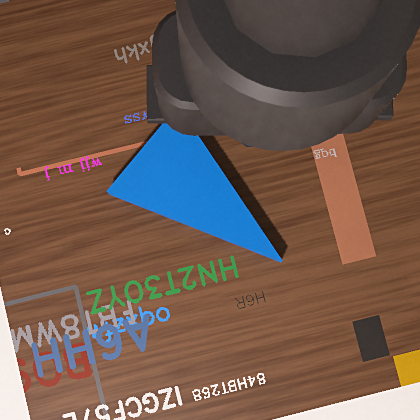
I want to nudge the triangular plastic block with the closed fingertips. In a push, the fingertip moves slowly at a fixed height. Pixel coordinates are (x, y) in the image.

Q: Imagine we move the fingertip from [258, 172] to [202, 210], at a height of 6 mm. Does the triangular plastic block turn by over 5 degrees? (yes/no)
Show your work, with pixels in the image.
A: In the image, it goes mostly left.
The center of mass is at [189, 187].
The push's line passes below the center of mass.
Pushing left, below the center of mass, turns it clockwise.
Answer: yes
